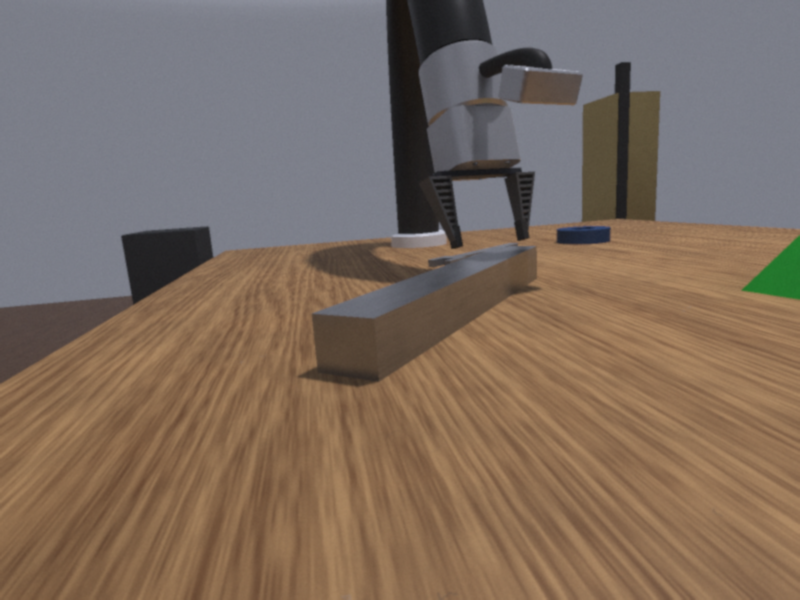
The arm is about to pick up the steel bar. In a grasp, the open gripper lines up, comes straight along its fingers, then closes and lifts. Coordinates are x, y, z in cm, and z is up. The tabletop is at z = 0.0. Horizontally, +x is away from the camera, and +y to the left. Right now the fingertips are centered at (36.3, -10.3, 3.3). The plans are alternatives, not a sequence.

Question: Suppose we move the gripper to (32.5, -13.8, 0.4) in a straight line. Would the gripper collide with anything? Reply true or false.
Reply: true

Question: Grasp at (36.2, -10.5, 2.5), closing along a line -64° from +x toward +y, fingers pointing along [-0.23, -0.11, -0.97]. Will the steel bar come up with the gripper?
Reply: No

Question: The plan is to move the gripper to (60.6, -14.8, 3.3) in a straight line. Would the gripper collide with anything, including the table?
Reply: No.

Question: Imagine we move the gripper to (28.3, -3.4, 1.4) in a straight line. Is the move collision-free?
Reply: No.
